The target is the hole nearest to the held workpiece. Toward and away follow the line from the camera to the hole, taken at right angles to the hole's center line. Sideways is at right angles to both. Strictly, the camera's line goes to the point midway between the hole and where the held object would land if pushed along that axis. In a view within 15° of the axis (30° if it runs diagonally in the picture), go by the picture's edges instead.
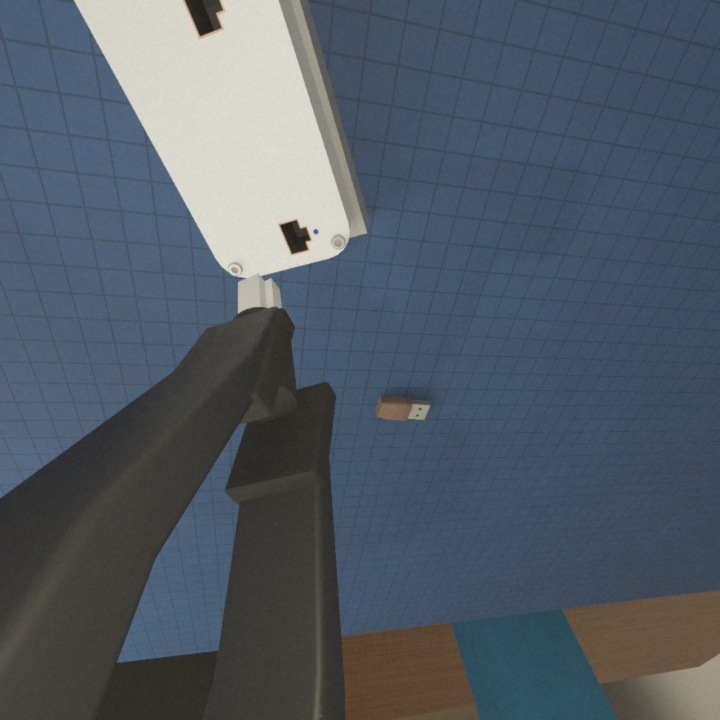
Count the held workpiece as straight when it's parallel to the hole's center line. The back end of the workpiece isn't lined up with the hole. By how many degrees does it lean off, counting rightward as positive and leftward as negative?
+16°

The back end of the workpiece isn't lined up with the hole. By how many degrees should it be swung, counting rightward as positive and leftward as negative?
-16°

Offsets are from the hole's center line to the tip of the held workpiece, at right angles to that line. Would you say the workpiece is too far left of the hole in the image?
Yes

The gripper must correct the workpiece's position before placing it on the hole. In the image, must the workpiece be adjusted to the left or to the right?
To the right

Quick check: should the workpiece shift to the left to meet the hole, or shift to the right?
It should shift to the right.

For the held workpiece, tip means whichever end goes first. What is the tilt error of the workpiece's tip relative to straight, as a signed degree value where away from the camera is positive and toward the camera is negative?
-4°

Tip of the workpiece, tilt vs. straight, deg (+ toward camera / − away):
4°

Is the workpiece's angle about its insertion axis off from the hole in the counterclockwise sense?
Yes.

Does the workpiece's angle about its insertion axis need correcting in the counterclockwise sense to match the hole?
No.
